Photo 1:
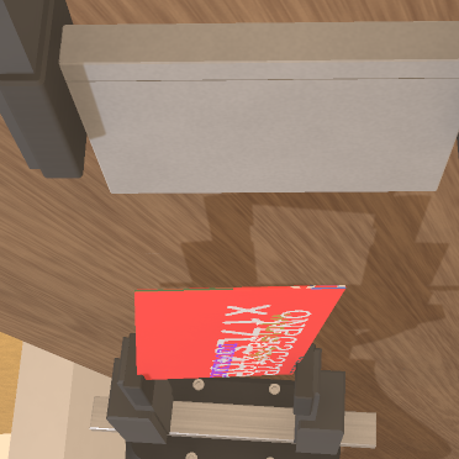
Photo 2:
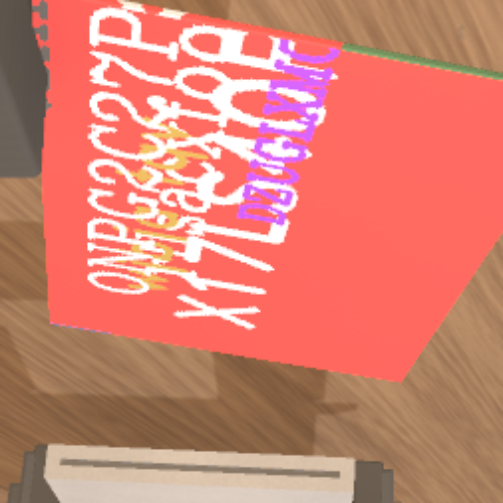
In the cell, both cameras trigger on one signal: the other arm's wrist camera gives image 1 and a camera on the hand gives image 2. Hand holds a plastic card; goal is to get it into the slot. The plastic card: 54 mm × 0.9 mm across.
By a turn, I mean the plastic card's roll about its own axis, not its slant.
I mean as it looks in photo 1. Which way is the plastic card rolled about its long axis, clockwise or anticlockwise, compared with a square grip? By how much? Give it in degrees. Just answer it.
8° anticlockwise
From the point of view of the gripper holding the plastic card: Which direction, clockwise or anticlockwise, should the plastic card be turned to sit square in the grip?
anticlockwise
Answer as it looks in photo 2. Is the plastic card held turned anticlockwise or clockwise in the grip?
clockwise
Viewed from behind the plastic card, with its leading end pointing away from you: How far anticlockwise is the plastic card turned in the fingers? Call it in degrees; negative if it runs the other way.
-8
